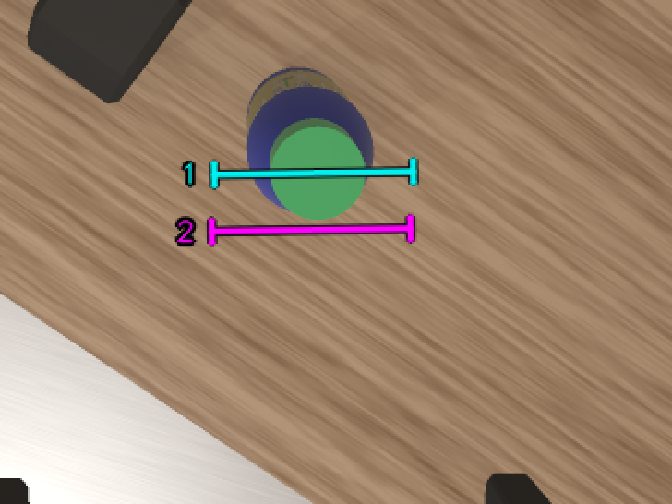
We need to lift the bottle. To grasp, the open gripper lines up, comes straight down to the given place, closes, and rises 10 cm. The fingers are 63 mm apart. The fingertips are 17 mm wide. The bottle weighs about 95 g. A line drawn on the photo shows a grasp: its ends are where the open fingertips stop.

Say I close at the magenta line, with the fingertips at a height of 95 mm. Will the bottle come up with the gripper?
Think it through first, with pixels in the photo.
Open fingertips: [211, 231] and [410, 228]
Way in: clear.
The fingers overlap it by 19 mm from their tips.
They meet a corner or a slope.
That's too steep for friction to hold.
Answer: No.
